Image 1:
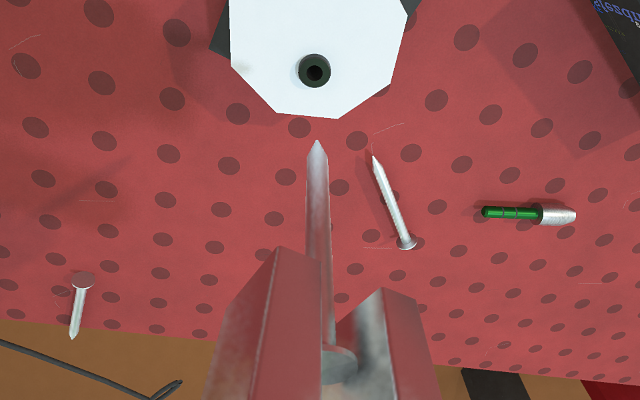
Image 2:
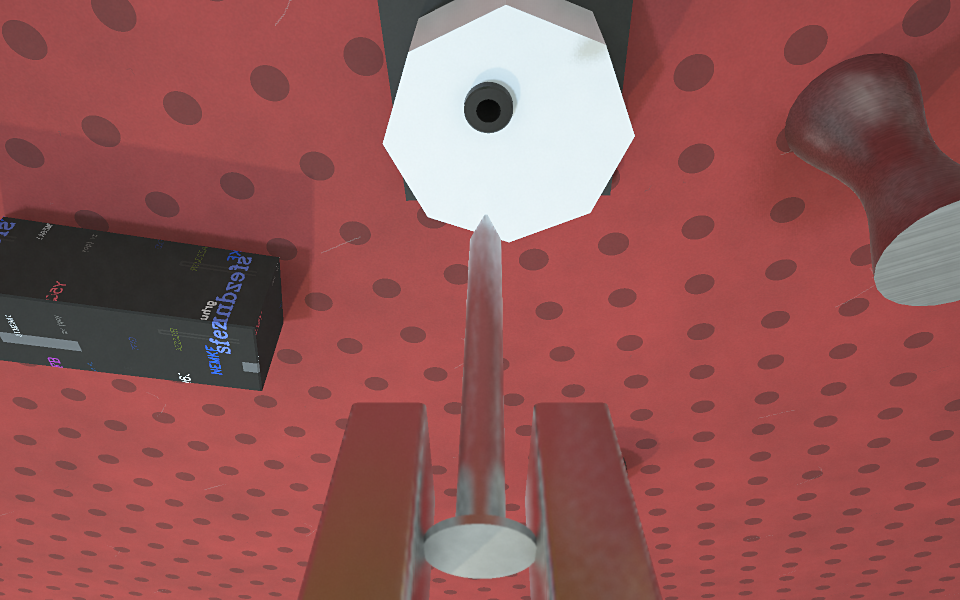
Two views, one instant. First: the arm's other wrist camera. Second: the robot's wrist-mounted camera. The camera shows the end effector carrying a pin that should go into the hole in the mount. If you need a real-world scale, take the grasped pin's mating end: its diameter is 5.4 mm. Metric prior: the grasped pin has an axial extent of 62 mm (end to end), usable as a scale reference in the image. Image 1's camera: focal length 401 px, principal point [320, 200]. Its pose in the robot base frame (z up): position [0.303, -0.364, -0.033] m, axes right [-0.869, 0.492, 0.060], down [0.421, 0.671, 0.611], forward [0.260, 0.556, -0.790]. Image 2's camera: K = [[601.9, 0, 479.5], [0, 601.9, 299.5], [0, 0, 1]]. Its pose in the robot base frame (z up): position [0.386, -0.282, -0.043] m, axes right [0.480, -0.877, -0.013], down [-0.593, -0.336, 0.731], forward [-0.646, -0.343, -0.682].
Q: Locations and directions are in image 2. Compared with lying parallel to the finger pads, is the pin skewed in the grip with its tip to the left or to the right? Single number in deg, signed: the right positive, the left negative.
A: 1
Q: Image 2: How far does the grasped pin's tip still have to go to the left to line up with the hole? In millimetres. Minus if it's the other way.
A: -0.1
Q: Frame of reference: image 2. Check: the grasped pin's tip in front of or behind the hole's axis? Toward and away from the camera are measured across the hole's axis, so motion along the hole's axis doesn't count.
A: behind
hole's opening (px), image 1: [314, 73]
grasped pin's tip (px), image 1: [317, 141]
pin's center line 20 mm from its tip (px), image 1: [317, 190]
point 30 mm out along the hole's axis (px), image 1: [314, 118]
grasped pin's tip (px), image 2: [486, 216]
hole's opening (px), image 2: [488, 111]
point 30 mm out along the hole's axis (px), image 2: [487, 176]
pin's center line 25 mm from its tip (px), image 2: [484, 309]
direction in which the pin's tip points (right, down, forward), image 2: [0.02, -0.66, 0.75]
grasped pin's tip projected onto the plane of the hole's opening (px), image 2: [487, 114]
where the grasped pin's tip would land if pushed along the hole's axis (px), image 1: [316, 71]
